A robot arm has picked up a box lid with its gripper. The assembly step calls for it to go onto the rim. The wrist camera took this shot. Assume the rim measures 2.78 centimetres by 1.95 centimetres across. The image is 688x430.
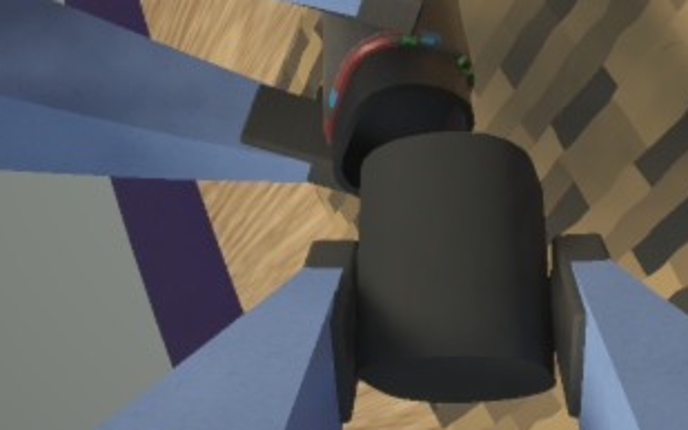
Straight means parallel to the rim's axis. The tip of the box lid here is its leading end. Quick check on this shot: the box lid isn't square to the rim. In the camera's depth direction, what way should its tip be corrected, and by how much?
Away from the camera, 14°

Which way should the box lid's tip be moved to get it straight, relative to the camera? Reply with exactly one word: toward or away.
away

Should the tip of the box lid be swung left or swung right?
It should be swung left.

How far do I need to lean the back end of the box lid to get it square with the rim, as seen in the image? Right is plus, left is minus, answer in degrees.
7°

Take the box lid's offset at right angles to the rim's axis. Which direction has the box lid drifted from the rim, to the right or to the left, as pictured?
It has drifted to the right.

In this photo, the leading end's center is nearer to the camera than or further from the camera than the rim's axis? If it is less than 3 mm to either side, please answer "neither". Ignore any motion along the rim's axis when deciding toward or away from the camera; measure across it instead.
neither

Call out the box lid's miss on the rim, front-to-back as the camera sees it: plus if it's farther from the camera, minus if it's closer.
-2 mm

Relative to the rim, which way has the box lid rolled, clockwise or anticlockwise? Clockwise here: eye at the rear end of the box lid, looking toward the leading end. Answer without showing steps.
anticlockwise

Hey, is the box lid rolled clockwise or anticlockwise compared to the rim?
anticlockwise

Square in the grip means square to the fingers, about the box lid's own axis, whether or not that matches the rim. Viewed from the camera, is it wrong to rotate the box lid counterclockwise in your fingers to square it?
Yes

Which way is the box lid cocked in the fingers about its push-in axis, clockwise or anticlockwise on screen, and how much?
anticlockwise, 13°

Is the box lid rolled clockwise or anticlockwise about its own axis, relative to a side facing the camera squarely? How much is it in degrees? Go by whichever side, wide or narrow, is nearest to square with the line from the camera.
13 degrees anticlockwise
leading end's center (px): [455, 184]
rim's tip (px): [402, 148]
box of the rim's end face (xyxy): [333, 83, 474, 203]
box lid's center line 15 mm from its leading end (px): [457, 280]
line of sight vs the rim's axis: 48 degrees
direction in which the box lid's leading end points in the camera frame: [0.00, -0.82, 0.58]
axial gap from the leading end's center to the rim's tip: 10 mm
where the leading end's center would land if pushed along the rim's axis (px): [446, 133]
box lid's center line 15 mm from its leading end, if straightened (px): [469, 267]
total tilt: 16 degrees
